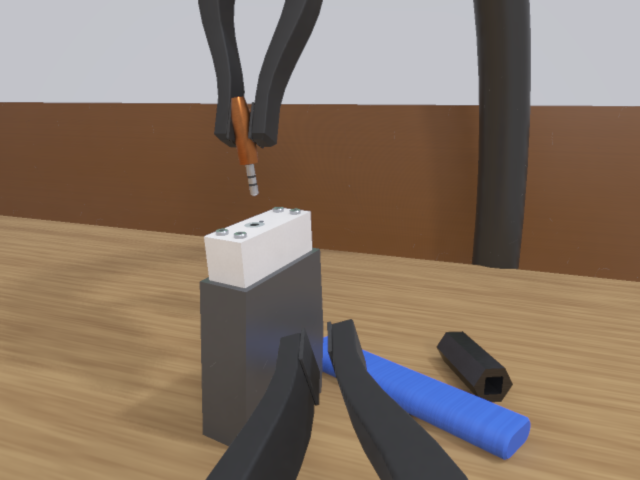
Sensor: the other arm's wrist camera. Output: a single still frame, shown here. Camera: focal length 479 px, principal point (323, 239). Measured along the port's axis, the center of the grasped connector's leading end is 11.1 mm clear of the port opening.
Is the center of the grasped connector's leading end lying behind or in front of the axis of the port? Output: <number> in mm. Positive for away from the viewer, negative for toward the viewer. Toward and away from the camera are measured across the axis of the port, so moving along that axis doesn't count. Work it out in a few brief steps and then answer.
Tip at (254, 194), port at (254, 224)
Gap along the axis ≈ 11.1 mm
Pushed straight in, it lands at (256, 219)
Its miss has a component of 5.3 px away from the viewer
Scale that way ≈ 0.62 px/mm
Offset = 5.3 / 0.62 = 8.5 mm
=> +8.5

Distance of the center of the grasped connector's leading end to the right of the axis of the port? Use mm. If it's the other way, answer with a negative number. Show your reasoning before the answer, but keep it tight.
Tip at (254, 194), port at (254, 224)
Gap along the axis ≈ 11.1 mm
Pushed straight in, it lands at (256, 219)
Its miss has a component of 2.7 px to the right
Scale that way ≈ 2.31 px/mm
Offset = 2.7 / 2.31 = 1.2 mm
=> +1.2

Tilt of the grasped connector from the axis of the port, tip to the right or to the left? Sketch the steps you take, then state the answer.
Tip at (254, 194)
30 mm back along its center line: (242, 125)
If it were straight, that would be at (248, 124)
The difference has a component of 6.1 px to the left
At about 2.41 px/mm, that's 6.1 / 2.41 = 2.5 mm
Its rear end leans asin(2.5 / 30) = 5° that way, so its tip points to the right
=> right

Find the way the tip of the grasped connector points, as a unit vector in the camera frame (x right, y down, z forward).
[0.13, 0.95, 0.30]

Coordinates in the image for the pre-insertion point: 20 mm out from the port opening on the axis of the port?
(250, 178)

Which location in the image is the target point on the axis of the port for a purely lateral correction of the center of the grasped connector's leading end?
(252, 199)

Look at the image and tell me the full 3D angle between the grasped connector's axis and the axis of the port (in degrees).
5
